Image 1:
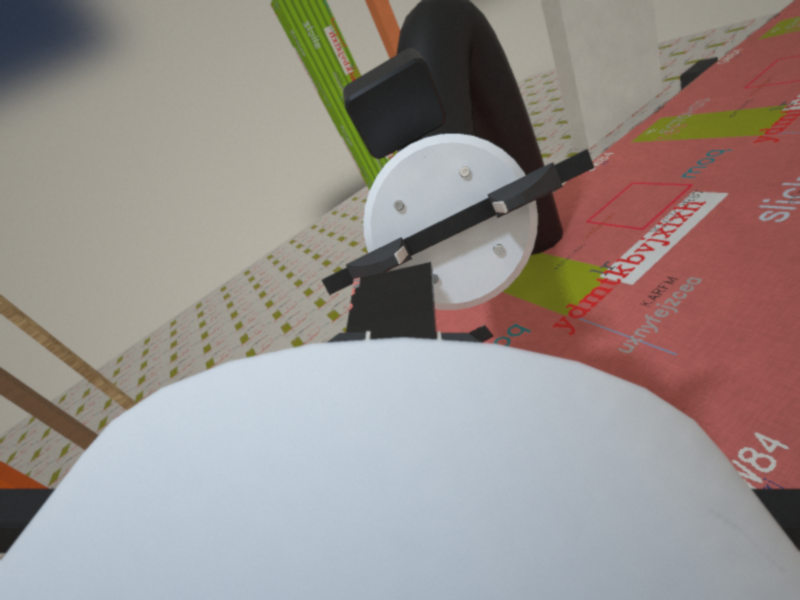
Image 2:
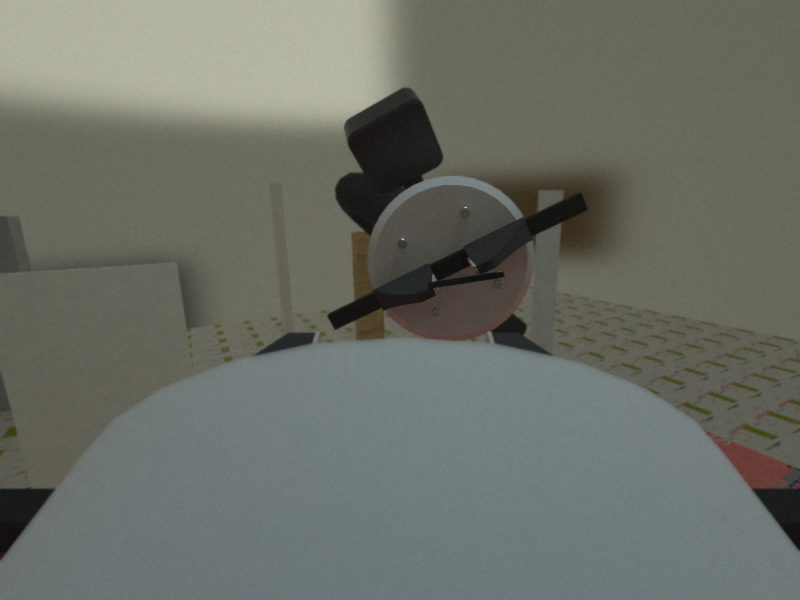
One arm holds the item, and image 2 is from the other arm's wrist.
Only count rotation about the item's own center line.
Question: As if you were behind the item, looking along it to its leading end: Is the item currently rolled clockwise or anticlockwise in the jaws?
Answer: Anticlockwise

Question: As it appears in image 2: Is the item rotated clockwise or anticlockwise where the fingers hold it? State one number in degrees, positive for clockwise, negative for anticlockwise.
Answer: 17
